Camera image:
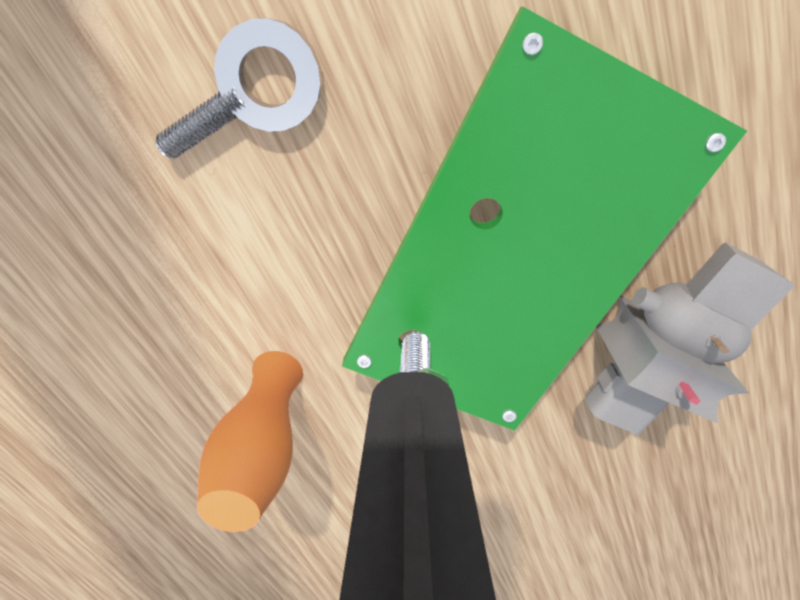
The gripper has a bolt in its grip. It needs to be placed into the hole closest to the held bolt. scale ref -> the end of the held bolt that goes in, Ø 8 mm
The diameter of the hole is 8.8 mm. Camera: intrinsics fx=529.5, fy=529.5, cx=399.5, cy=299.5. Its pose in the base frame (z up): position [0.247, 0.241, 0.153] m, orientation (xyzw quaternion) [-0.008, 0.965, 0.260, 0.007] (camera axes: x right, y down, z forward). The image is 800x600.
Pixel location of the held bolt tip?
[416, 343]

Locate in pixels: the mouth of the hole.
[412, 341]

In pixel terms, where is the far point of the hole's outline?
[412, 353]

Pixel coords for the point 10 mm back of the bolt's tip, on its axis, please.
[415, 361]

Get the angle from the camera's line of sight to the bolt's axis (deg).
31

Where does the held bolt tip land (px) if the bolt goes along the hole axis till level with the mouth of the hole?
[416, 331]

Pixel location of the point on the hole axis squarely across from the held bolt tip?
[412, 353]

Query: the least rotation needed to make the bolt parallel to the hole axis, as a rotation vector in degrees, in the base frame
[-4, -2, 0]

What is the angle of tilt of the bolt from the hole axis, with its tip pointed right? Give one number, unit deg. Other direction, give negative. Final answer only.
2

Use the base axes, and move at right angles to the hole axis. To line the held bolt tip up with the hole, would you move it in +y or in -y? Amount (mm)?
4 mm +y

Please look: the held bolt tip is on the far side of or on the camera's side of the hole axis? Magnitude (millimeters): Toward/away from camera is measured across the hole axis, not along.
4 mm to the camera's side

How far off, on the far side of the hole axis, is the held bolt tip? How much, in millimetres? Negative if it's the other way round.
-4

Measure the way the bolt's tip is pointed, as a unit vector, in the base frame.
[-0.03, 0.06, -1.00]

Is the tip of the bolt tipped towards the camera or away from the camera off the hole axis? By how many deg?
4° away

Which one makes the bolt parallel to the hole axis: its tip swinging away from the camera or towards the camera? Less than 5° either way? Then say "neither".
neither
